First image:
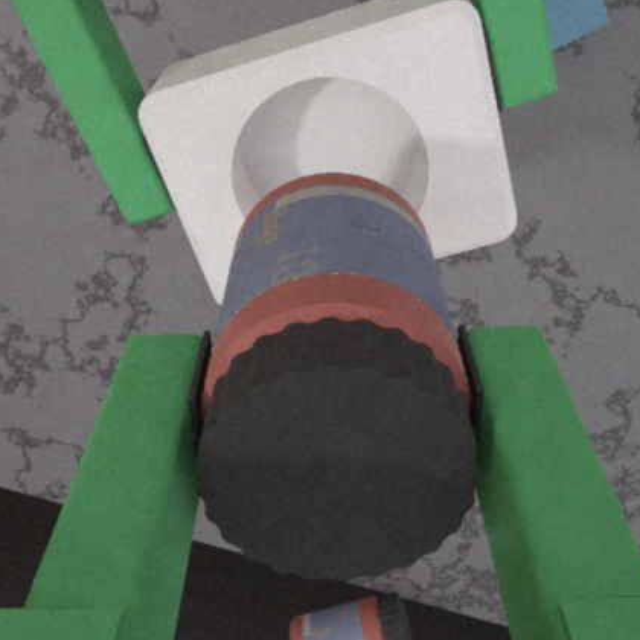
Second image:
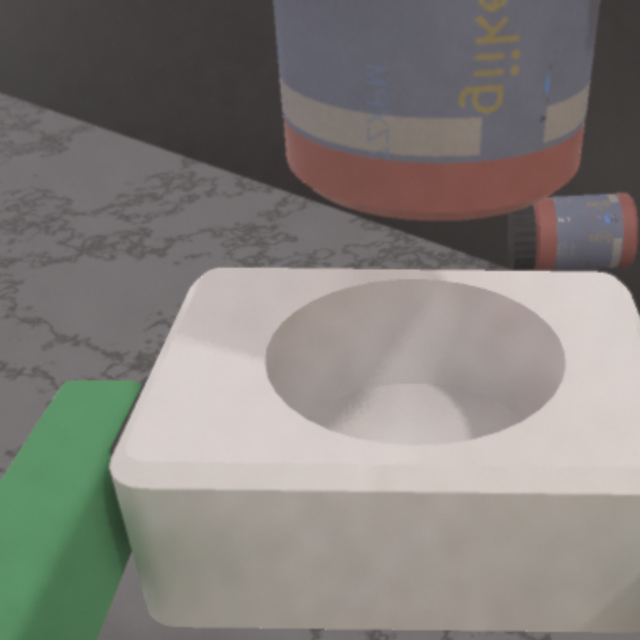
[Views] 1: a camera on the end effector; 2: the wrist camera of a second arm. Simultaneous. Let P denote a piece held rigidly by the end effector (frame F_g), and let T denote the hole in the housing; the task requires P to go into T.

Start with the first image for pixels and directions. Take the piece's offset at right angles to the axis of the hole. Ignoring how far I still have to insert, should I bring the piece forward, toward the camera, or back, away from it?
I should bring it forward.

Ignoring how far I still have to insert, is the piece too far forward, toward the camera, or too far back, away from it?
It's too far back.

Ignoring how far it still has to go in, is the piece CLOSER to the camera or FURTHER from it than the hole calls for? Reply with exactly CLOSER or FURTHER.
FURTHER
